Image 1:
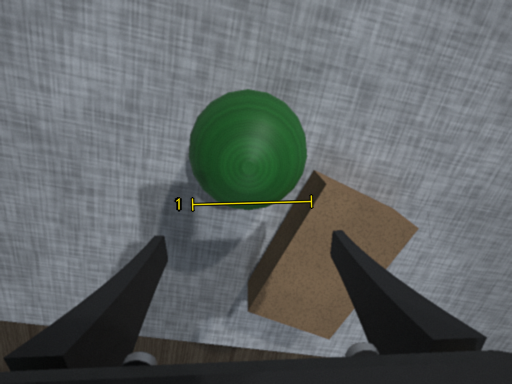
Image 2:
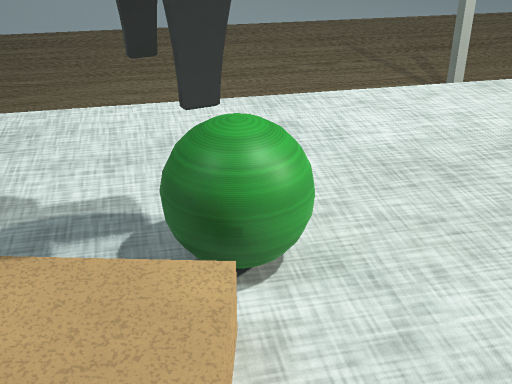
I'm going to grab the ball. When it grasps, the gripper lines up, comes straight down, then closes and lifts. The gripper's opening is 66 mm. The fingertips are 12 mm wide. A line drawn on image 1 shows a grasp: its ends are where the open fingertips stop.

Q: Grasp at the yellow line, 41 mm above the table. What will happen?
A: It slips out as the fingers close.

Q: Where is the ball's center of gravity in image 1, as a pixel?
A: (248, 152)
